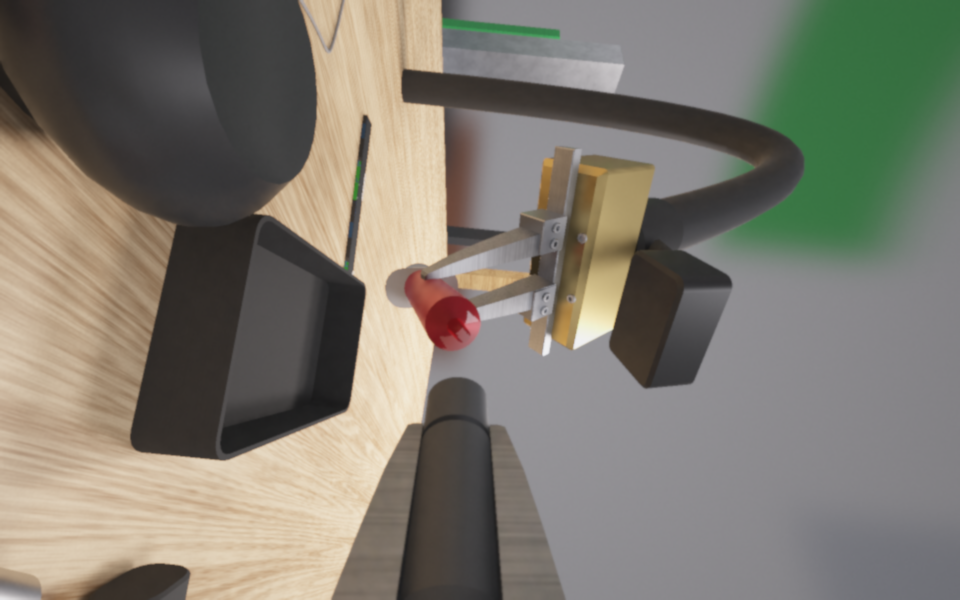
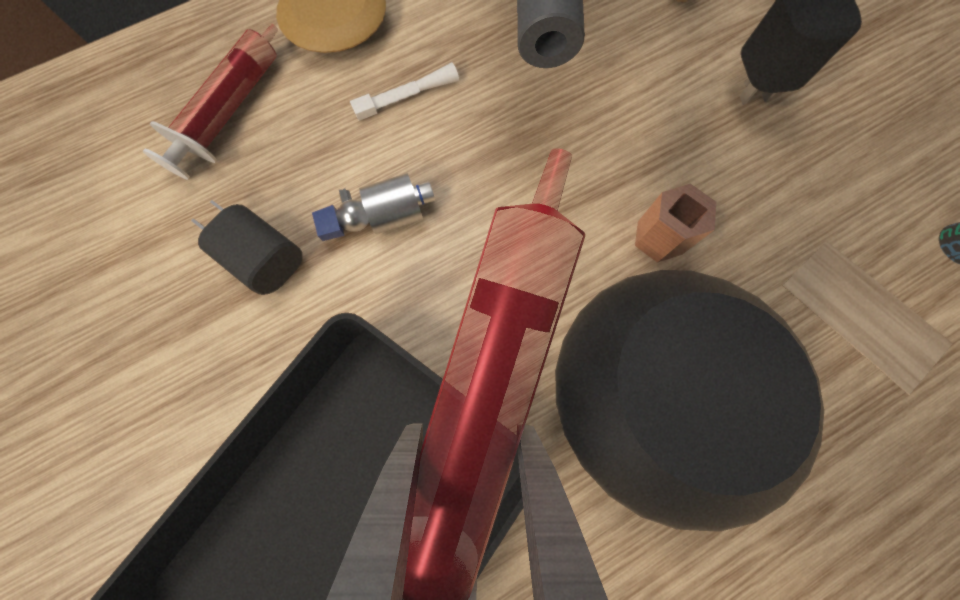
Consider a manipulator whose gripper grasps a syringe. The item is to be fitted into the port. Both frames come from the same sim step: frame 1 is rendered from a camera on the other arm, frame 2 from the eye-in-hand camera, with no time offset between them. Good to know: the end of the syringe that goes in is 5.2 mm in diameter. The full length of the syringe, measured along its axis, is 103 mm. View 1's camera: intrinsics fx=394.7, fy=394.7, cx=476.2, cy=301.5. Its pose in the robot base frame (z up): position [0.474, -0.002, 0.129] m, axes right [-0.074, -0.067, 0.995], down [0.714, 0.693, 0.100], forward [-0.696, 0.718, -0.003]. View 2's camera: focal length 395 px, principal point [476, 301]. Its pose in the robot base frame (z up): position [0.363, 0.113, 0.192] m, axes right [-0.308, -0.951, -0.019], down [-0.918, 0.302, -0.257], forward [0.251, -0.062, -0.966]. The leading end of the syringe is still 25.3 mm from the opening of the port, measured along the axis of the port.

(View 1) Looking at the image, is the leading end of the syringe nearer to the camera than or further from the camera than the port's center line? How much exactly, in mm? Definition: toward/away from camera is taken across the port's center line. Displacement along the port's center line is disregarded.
Nearer, 1.2 mm

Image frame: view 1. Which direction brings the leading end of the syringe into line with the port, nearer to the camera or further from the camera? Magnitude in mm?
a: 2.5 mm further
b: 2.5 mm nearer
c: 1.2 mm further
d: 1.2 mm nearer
c

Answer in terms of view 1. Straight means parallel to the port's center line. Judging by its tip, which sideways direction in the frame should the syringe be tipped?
Left

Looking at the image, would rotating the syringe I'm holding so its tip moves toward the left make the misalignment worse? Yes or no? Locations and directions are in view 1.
No

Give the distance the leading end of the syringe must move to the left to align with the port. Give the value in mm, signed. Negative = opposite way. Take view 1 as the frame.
1.0

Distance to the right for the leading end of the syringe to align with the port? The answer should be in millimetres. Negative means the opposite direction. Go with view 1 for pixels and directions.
-1.0

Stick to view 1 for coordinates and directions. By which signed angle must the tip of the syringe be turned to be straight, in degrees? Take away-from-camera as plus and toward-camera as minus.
+17°

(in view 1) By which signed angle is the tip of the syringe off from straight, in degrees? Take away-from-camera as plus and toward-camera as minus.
-17°
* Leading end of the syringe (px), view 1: [463, 335]
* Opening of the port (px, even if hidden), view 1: [457, 399]
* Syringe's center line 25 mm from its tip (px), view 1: [446, 315]
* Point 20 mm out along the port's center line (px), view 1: [459, 349]
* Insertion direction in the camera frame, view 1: [0.02, 0.46, -0.89]
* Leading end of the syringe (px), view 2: [561, 153]
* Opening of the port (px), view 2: [550, 44]
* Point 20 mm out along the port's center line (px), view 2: [553, 131]
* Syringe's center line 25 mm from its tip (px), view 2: [522, 278]
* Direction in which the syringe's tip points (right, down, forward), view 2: [0.30, -0.95, -0.04]
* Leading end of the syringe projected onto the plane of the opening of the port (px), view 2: [557, 40]
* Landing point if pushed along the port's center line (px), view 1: [461, 395]

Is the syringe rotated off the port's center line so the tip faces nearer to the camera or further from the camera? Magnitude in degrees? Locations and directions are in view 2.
Nearer, 10°

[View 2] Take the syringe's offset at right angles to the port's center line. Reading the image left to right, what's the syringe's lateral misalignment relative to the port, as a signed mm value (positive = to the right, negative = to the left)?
+1.4 mm

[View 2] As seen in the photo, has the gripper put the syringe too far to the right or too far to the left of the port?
It has put it too far to the right.
